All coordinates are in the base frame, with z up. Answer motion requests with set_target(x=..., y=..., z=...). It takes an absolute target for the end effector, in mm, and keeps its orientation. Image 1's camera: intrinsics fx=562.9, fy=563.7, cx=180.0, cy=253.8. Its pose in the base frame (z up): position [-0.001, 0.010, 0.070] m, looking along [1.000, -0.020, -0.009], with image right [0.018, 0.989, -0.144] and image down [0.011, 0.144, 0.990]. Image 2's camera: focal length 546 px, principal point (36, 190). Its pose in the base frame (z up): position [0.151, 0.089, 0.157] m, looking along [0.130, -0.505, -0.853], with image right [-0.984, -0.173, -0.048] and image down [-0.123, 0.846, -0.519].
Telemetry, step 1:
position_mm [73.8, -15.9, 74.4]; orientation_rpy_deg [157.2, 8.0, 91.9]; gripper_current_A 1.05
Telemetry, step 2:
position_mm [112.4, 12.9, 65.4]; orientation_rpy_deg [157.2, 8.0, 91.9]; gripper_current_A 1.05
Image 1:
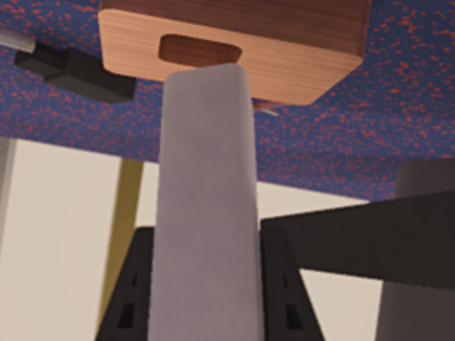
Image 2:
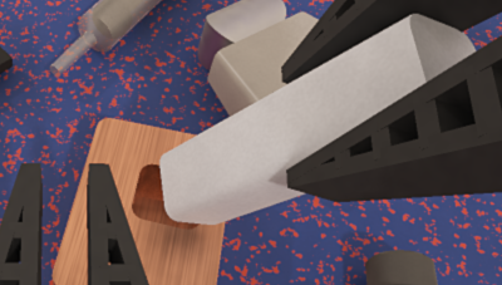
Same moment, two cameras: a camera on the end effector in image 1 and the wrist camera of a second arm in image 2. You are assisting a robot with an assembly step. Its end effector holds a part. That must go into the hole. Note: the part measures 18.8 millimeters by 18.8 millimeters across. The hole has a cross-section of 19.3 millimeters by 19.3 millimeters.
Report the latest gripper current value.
1.05 A

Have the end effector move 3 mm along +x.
set_target(x=115.4, y=12.9, z=65.4)
